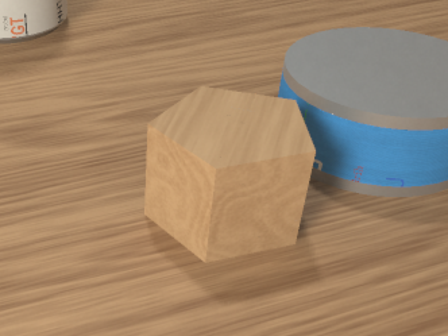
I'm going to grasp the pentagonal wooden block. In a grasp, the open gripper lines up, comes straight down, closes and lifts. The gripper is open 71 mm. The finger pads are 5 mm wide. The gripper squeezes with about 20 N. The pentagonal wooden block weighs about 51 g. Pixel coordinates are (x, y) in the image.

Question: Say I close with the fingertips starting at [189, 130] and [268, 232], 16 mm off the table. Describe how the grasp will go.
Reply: It's held firmly, and lifts cleanly.
